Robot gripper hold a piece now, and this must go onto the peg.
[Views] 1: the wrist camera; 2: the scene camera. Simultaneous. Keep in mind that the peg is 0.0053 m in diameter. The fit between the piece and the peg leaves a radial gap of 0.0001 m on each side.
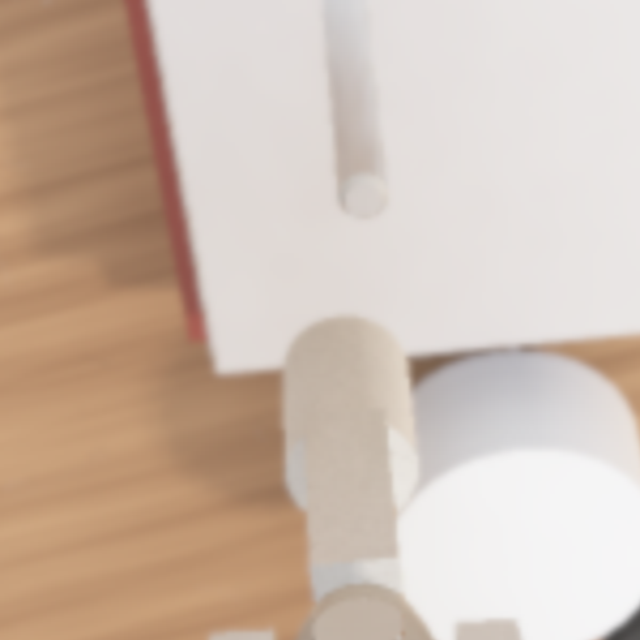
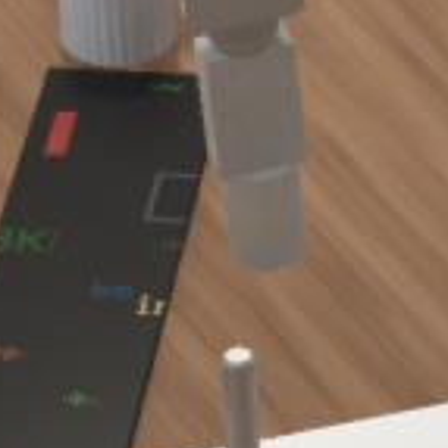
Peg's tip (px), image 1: (363,200)
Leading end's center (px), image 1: (345,368)
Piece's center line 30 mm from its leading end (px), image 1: (358,561)
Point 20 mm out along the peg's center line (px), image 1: (375,314)
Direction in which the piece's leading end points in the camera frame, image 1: [-0.09, -0.67, 0.74]
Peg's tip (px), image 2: (238,354)
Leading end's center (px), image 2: (268,249)
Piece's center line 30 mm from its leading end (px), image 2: (249,87)
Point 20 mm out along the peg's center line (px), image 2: (233,250)
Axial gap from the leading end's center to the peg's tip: 21 mm
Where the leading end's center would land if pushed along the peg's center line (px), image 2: (273,361)
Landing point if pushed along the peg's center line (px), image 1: (335,243)
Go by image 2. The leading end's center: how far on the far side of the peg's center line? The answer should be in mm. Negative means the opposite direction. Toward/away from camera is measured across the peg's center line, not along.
-2
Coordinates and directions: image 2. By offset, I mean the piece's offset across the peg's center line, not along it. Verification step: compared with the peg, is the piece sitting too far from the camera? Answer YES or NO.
NO
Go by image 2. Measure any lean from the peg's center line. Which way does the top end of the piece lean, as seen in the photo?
Left
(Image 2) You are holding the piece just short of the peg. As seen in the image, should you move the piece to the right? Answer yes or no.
No
